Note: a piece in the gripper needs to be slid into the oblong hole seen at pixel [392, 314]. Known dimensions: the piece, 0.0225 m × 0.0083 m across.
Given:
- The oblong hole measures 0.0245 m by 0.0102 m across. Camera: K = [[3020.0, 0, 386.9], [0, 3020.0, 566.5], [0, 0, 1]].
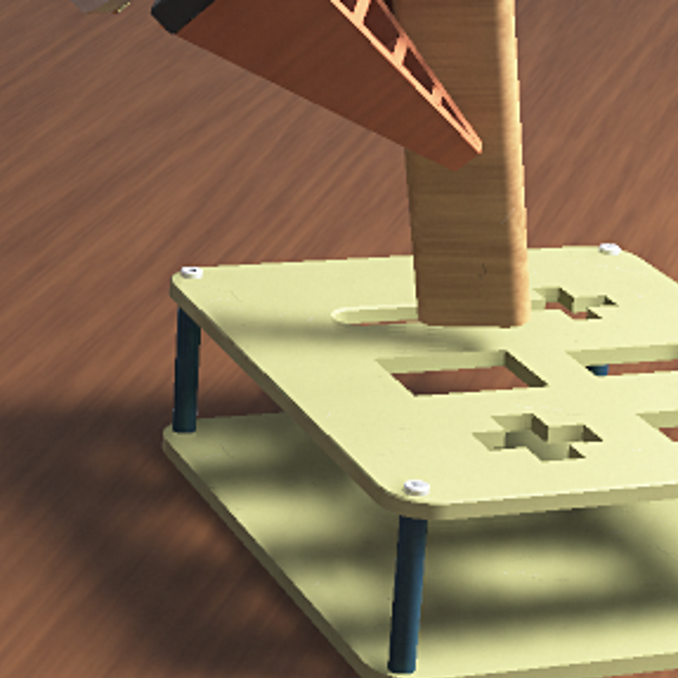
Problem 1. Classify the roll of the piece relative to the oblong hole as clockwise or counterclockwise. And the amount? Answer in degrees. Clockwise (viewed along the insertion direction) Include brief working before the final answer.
Across its leading end, its midline runs from (418, 314) to (530, 317)
Matched to the oblong hole, that would run from (422, 330) to (525, 301)
So it's rolled about 31° clockwise
Answer: Clockwise, 31°

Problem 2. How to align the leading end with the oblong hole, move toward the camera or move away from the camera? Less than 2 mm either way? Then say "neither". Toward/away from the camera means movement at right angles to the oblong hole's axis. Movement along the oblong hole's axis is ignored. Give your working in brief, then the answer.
Leading end at (474, 315), oblong hole at (392, 314)
Gap along the axis ≈ 5.4 mm
Pushed straight in, it lands at (471, 342)
Its miss has a component of 21.3 px toward the camera
Scale that way ≈ 1.62 px/mm
Offset = 21.3 / 1.62 = 13.1 mm
Answer: Away

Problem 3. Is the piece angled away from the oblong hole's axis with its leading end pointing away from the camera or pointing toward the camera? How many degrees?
Away, 14°

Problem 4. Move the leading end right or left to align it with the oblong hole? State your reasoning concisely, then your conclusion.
Leading end at (474, 315), oblong hole at (392, 314)
Gap along the axis ≈ 5.4 mm
Pushed straight in, it lands at (471, 342)
Its miss has a component of 81.7 px right
Scale that way ≈ 5.01 px/mm
Offset = 81.7 / 5.01 = 16.3 mm
Answer: Left

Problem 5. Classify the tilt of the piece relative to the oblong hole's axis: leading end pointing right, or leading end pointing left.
Right

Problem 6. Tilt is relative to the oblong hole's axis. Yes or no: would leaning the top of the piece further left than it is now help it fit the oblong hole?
no

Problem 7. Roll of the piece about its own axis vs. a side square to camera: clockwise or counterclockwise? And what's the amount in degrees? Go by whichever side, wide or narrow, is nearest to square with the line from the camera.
Clockwise, 10°
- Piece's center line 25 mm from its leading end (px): (466, 205)
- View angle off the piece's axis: 58°
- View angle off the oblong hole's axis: 71°
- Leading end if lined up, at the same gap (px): (394, 288)
